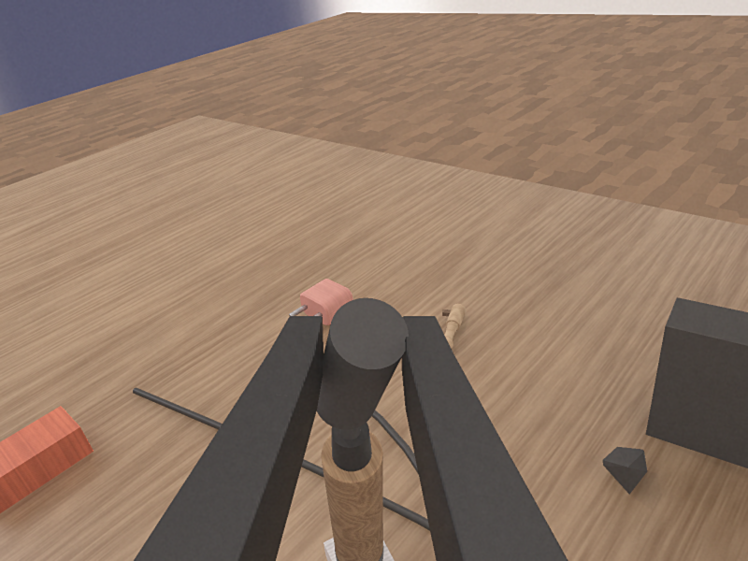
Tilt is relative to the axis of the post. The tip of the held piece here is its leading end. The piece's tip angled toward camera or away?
away
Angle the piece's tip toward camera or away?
toward
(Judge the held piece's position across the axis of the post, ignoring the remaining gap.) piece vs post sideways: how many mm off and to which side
0.8 mm, left
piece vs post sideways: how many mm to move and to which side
0.8 mm, right
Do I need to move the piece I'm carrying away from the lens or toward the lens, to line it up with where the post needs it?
I need to move it away from the lens.
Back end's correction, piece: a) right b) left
b
